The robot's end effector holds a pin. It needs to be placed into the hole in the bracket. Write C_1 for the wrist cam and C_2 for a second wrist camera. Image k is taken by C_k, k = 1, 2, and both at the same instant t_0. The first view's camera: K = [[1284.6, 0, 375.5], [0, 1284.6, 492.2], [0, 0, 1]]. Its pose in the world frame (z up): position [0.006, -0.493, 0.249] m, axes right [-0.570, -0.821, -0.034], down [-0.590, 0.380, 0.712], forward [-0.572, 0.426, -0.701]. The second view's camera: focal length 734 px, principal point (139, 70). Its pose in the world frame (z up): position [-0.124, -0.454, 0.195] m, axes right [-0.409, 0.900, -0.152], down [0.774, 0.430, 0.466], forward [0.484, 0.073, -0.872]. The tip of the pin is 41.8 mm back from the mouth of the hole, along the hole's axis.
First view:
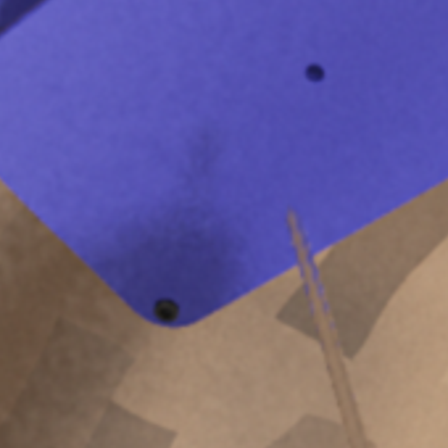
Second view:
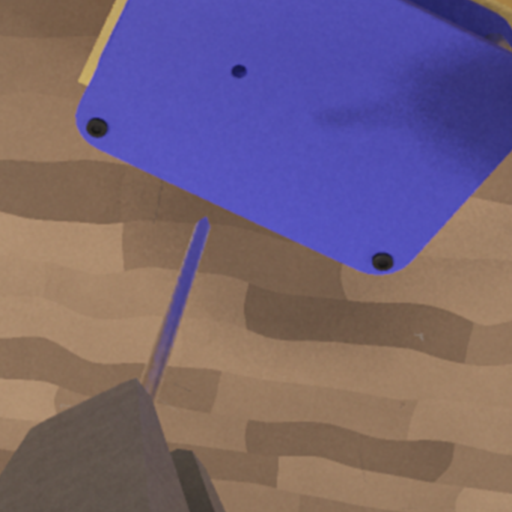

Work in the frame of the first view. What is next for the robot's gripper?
Swing the pin's back end 15 degrees left, pivoting on its leading end. Shift the pin 0.9 mm right and 3.9 mm away from the camera. Then guide it straight in.
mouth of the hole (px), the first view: (314, 74)
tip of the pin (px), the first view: (289, 205)
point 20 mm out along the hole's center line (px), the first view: (304, 143)
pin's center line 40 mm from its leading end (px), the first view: (354, 428)
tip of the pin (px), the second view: (205, 217)
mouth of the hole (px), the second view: (239, 72)
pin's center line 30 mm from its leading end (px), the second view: (166, 335)
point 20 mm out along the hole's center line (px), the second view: (235, 127)
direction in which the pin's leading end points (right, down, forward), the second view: [0.22, -0.23, 0.95]
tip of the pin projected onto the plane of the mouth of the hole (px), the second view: (221, 81)
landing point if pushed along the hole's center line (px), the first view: (311, 49)
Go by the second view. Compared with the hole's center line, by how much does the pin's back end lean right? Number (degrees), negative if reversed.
-5
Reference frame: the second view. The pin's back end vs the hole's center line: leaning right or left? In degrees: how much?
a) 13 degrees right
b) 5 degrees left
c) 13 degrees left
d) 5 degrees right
b
